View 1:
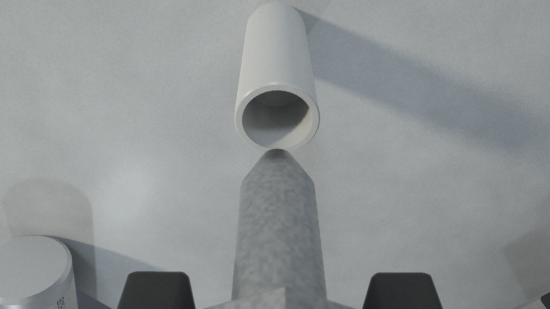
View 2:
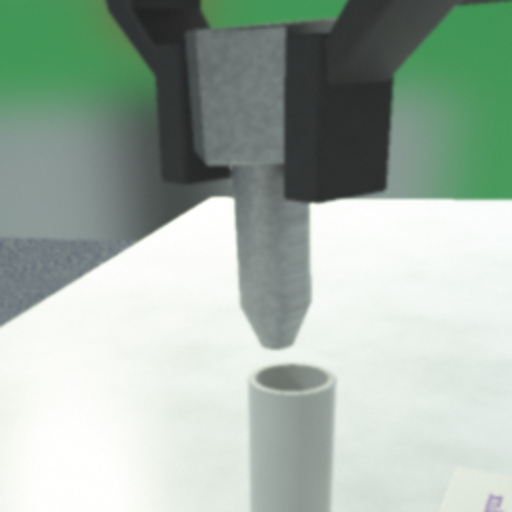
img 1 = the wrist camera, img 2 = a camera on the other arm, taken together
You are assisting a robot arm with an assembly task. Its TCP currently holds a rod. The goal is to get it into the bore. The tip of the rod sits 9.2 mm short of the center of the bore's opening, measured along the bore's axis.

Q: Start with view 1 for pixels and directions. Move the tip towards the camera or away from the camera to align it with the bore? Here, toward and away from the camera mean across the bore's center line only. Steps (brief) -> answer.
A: View 1: tip at (277, 160), bore at (277, 121)
View 2: tip at (277, 343), bore at (291, 377)
Let g be the gap along the axis, d the offset away from view 1's camera, and s the offset to the right in view 1
s ≈ -0.2 mm
In view 1 it looks 8.9 mm out along the axis: 0.56 g + 0.83 d = 8.9
In view 2 it looks 7.3 mm out along the axis: 0.93 g - 0.27 d - 0.26 s = 7.3
Solving: g = 9.1 mm, d = 4.6 mm
=> towards
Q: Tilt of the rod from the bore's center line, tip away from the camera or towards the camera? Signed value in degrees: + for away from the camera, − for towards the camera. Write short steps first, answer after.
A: Tip at (277, 160)
30 mm back along its center line: (278, 280)
If it were straight, that would be at (278, 275)
The difference has a component of 5.6 px away from the camera
At about 3.45 px/mm, that's 5.6 / 3.45 = 1.6 mm
Its tail end leans asin(1.6 / 30) = 3° that way, so its tip points towards the camera
=> -3
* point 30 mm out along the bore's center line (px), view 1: (278, 215)
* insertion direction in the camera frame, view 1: [0.00, -0.63, 0.78]
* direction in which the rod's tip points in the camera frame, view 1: [-0.01, -0.67, 0.74]
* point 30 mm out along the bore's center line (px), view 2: (293, 243)
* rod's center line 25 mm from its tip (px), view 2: (272, 227)
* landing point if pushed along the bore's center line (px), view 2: (277, 382)
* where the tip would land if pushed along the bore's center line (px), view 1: (276, 136)
